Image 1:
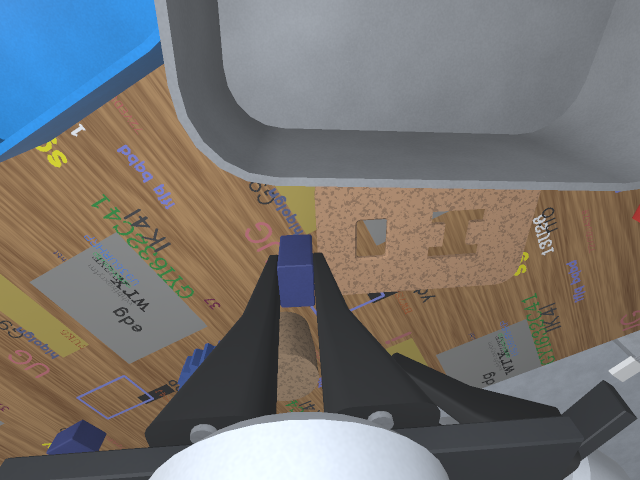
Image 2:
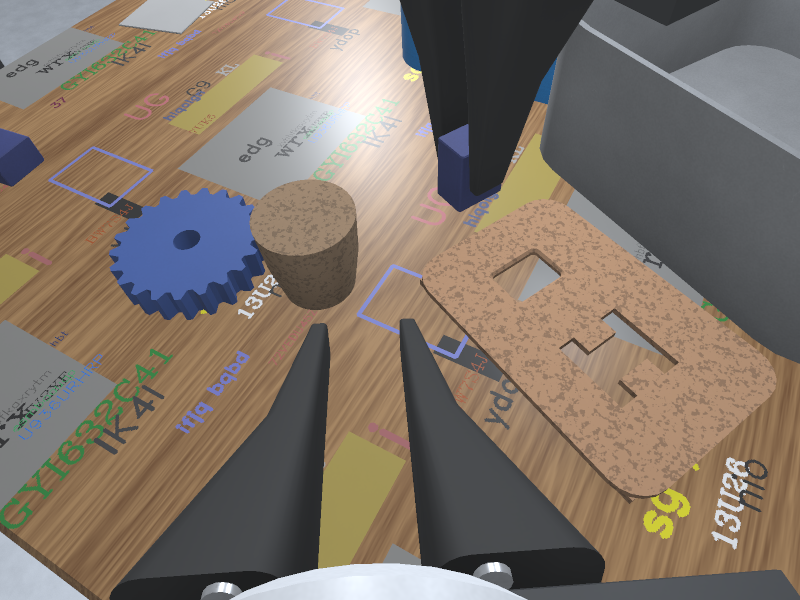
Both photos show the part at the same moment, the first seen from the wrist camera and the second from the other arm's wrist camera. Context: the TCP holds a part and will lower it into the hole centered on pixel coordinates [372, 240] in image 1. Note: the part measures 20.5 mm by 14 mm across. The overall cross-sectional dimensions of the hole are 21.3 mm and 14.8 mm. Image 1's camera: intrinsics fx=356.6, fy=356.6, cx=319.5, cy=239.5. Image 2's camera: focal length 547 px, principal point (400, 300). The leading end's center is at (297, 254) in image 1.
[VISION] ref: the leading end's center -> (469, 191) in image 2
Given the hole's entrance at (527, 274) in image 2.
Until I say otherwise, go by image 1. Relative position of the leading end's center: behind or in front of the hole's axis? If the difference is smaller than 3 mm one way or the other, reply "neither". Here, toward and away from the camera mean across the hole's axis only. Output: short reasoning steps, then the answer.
Image 1: leading end at (297, 254), hole at (372, 240)
Image 2: leading end at (469, 191), hole at (527, 274)
Let g be the gap along the axis, d the offset away from image 1's camera, and s the offset to the right in image 1
s ≈ -36.1 mm
In image 1 it looks -5.6 mm out along the axis: 0.53 g + 0.83 d + 0.16 s = -5.6
In image 2 it looks 26.1 mm out along the axis: 0.64 g - 0.67 d - 0.37 s = 26.1
Solving: g = 12.1 mm, d = -7.5 mm
Answer: In front
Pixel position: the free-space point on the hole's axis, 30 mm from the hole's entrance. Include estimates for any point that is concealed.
(385, 275)
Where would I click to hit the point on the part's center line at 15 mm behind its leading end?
(296, 272)
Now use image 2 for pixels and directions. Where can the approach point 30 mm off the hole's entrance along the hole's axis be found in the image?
(541, 215)
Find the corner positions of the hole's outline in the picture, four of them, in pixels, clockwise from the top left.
(491, 275), (534, 249), (563, 273), (519, 302)
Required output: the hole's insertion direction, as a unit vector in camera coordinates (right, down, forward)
[0.04, 0.59, 0.80]
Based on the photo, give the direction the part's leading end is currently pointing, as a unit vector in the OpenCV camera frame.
[0.04, 0.60, 0.80]
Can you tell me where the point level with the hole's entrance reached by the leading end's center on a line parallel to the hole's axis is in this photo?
(467, 214)
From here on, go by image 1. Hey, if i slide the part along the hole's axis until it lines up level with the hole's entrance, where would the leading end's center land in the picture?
(297, 240)
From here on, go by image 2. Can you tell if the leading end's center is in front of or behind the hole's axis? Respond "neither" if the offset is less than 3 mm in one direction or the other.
Behind
